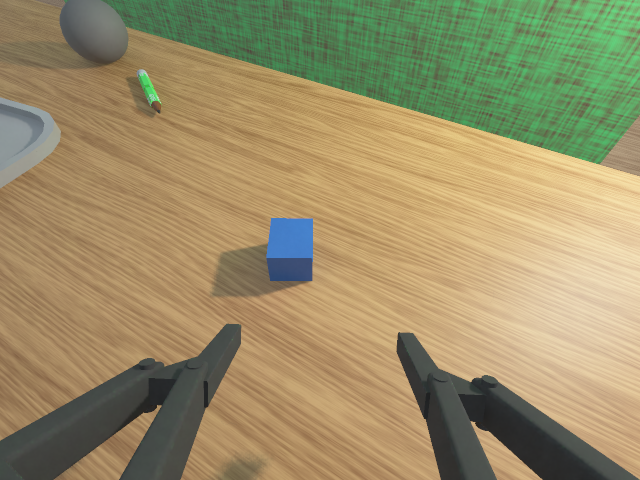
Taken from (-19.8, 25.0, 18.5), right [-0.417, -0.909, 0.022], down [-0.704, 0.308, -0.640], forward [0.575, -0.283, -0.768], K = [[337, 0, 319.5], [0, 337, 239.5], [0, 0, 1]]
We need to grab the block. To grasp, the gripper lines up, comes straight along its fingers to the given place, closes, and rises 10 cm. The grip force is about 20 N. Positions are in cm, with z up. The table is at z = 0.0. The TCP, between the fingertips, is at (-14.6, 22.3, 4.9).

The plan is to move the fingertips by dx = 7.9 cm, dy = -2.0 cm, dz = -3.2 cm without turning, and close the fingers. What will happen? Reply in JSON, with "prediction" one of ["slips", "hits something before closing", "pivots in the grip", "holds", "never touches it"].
{"prediction": "holds"}

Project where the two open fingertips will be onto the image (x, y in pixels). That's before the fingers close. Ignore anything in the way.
(245, 238) and (346, 242)
